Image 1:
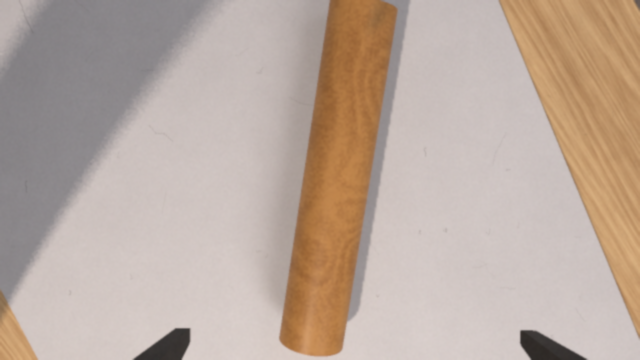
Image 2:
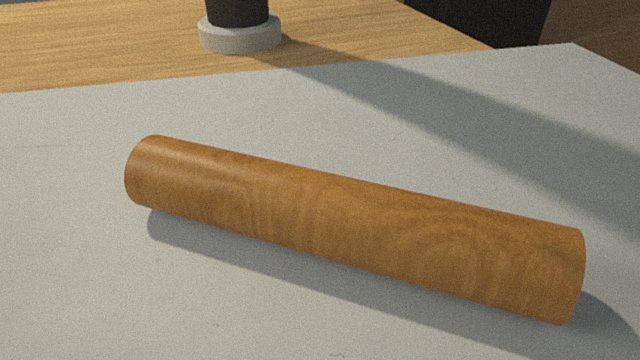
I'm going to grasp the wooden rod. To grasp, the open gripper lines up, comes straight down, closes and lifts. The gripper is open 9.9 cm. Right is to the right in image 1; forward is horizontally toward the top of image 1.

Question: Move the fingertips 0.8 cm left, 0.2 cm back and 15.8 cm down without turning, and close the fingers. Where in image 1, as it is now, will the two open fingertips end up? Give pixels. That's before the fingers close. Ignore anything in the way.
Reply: (242, 235) and (407, 235)

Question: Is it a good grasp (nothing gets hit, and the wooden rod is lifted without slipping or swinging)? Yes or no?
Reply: Yes

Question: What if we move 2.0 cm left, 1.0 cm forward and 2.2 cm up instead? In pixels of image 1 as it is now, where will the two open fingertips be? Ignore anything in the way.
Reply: (88, 331) and (474, 334)
